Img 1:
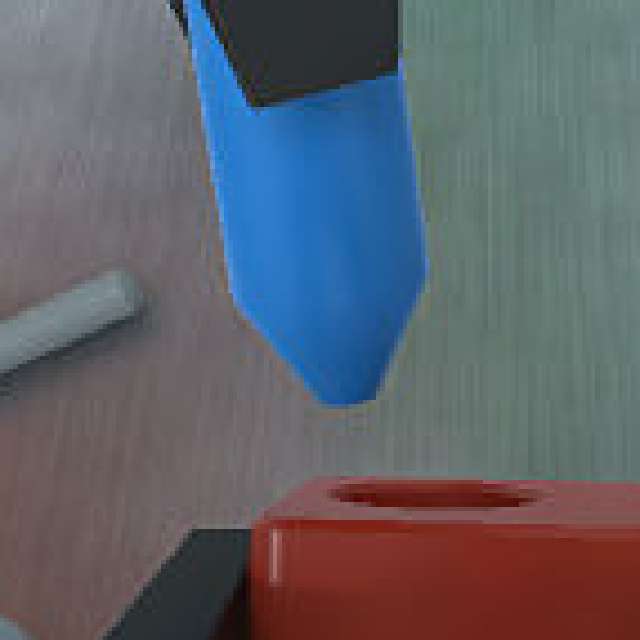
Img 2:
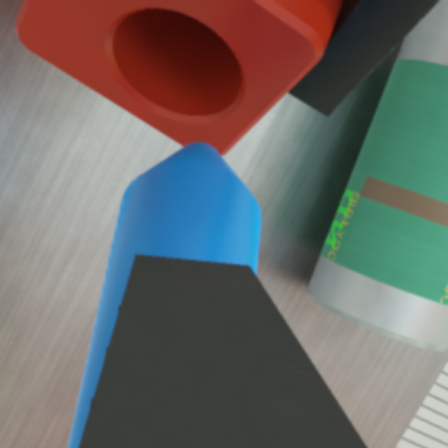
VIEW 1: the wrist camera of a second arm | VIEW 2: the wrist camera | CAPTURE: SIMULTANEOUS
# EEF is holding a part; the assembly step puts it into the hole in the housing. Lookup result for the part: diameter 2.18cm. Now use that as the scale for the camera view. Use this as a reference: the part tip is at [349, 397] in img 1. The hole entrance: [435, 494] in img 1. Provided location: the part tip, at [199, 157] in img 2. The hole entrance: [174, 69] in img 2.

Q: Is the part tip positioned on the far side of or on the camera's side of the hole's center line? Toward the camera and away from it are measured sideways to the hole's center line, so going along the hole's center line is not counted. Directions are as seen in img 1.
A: far side
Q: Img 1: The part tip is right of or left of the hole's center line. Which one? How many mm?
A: left, 9.8 mm
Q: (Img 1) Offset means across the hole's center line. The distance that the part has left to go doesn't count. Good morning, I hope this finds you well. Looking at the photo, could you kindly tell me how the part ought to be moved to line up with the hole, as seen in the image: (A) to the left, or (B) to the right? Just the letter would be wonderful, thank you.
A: B
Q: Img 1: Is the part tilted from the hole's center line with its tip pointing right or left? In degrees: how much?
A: right, 9.0 degrees
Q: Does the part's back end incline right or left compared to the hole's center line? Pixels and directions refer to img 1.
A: left
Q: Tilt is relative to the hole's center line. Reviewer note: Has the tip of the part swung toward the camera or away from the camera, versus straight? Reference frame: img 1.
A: The tip has swung 12.1° away from the camera.
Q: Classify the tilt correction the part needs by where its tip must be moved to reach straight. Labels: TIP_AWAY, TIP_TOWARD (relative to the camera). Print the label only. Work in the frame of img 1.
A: TIP_TOWARD
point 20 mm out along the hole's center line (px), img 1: [439, 311]
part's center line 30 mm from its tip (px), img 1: [309, 132]
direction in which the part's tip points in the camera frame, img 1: [0.12, 0.98, 0.17]
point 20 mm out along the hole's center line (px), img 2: [129, 163]
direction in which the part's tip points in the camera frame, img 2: [0.12, -0.83, 0.55]
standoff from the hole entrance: 10.2 mm
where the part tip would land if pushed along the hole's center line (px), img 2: [219, 111]
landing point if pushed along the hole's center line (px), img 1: [346, 488]
